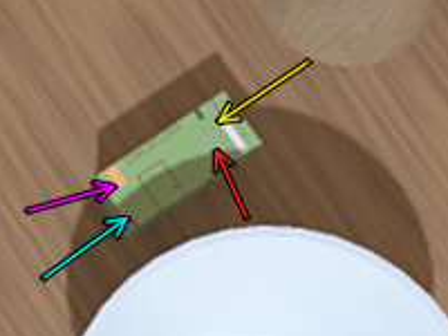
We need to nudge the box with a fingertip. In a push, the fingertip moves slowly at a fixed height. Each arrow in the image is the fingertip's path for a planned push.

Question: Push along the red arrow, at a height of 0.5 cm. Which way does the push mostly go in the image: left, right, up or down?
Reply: up

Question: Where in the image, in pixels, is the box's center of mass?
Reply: (174, 167)

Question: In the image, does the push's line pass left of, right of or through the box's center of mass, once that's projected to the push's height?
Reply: Right of it

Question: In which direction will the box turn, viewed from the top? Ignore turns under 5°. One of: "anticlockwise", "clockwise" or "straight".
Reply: anticlockwise
